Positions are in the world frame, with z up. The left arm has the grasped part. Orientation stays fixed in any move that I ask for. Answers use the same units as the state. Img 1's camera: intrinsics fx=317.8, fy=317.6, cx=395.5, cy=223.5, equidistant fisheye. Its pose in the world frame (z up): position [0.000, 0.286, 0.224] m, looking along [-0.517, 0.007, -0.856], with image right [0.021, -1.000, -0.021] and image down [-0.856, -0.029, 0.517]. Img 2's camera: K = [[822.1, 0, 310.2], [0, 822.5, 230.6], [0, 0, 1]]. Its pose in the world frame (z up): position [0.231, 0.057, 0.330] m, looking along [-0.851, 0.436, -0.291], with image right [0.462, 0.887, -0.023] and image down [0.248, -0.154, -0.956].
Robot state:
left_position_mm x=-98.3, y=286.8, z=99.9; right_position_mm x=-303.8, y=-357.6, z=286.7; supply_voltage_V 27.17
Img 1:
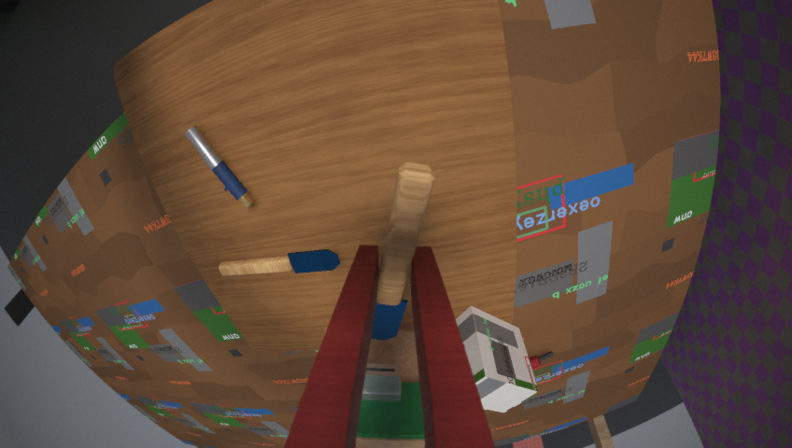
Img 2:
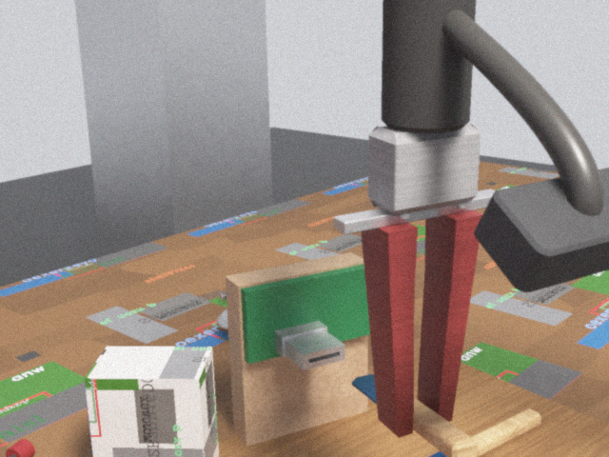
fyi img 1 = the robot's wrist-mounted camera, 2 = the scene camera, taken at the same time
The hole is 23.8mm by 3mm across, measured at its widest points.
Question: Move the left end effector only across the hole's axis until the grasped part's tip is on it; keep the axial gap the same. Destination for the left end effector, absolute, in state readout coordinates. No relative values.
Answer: x=-98.3, y=286.9, z=91.2
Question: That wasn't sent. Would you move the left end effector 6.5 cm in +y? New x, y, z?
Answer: x=-98.3, y=351.8, z=99.9
